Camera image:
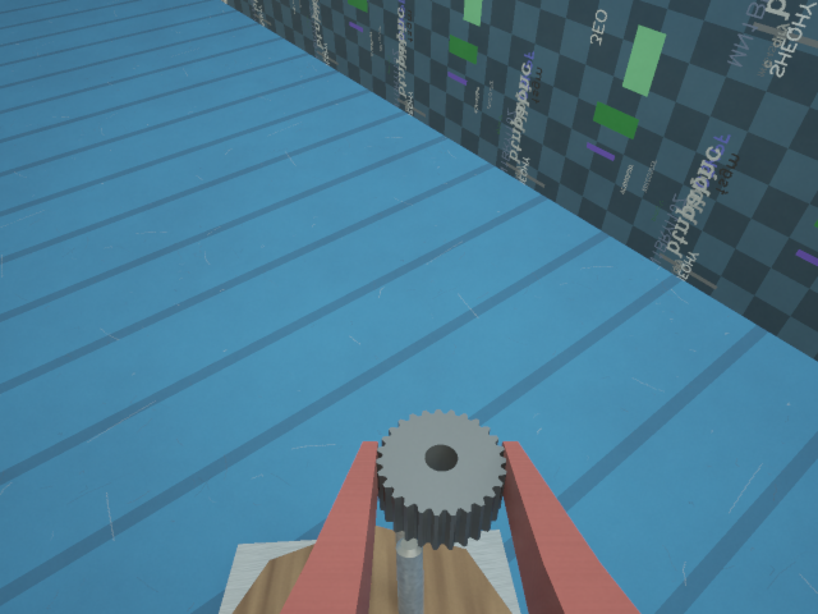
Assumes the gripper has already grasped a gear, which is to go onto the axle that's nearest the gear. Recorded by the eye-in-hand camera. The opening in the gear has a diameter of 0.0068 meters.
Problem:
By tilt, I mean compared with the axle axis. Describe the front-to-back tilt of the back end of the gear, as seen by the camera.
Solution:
Leaning toward the camera
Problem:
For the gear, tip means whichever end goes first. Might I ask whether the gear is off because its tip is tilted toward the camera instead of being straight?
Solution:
No
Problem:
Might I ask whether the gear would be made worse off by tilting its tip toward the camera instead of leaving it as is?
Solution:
No
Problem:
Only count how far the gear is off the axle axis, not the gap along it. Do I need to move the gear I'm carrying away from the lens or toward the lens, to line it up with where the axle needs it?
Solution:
I need to move it away from the lens.
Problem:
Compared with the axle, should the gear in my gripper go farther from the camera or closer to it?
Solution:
It should go farther from the camera.
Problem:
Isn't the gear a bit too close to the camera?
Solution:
Yes
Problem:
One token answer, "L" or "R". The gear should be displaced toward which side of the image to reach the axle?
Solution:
L
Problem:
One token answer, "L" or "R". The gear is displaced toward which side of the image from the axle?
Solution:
R
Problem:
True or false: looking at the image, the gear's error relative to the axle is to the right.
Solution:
True
